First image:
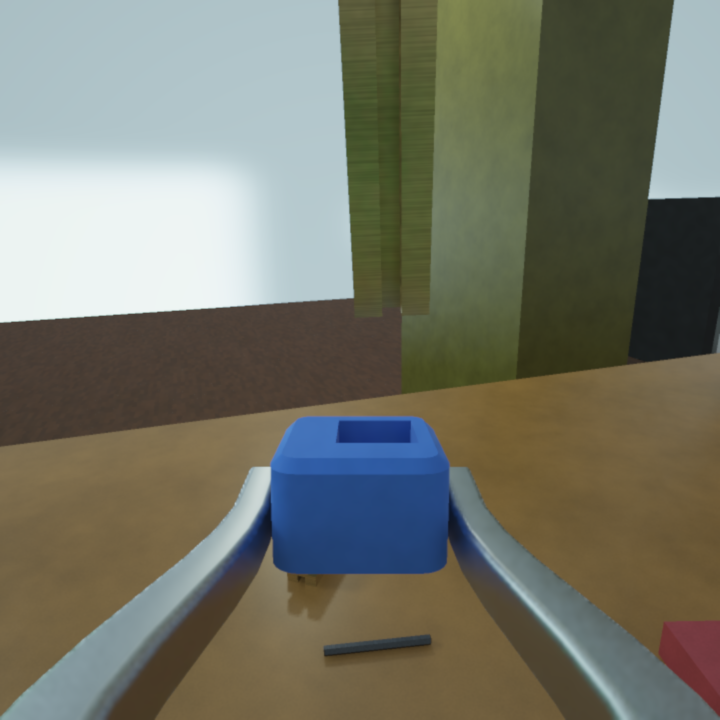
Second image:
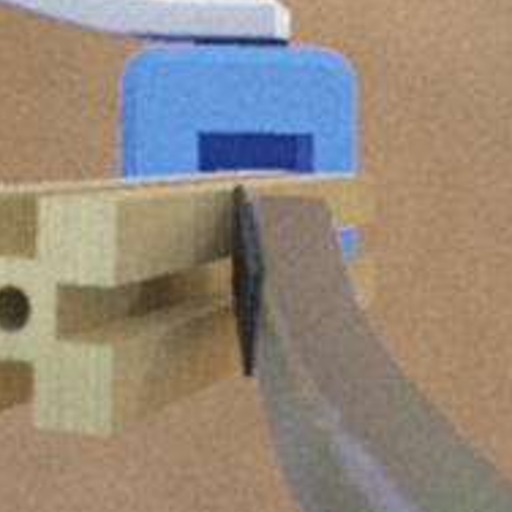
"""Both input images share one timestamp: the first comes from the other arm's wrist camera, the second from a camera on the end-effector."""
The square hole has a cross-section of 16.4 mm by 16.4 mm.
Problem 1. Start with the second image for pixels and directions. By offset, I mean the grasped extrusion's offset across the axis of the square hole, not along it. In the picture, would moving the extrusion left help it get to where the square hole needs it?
Yes

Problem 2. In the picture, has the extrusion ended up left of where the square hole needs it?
No

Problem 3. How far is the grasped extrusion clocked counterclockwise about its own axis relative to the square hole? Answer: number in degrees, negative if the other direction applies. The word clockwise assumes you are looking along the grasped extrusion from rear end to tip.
0

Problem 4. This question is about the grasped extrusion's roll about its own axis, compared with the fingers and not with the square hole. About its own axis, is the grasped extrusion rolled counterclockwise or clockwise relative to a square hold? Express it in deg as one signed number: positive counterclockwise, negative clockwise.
0

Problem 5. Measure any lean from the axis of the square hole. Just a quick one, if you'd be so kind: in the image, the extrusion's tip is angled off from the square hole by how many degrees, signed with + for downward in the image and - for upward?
+3°

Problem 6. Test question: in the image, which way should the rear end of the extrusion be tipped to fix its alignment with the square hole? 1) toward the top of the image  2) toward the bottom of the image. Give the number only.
2

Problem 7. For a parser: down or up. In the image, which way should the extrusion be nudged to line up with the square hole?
up
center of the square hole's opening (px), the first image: (376, 431)
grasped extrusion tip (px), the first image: (389, 301)
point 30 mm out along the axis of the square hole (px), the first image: (376, 288)
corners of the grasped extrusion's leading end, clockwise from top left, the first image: (354, 288), (421, 286), (429, 314), (354, 317)
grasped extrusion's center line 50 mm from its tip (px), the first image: (385, 22)
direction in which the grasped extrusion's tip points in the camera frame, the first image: [0.04, 0.86, 0.51]
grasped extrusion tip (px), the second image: (313, 234)
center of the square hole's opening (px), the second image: (255, 190)
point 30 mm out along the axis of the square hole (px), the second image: (279, 211)
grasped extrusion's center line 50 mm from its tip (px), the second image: (179, 267)
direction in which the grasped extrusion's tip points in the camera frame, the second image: [0.37, 0.14, 0.92]
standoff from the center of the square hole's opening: 27.4 mm
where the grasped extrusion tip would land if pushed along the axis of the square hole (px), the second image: (286, 211)
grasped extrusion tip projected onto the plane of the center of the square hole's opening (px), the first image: (388, 425)
